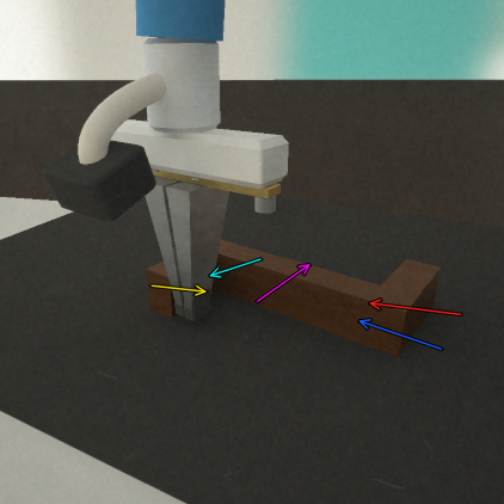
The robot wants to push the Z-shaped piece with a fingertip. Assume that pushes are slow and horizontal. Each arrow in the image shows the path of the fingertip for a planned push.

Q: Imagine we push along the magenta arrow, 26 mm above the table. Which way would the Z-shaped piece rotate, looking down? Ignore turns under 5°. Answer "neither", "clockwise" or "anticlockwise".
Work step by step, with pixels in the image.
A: The push goes from (257, 301) to (308, 264).
In the image, it goes mostly right.
The center of mass is at (291, 288). Projected to the push's height, it's at (292, 276).
The push's line passes through the center of mass.
Pushing right, through the center of mass, slides it with almost no turn.
Answer: neither
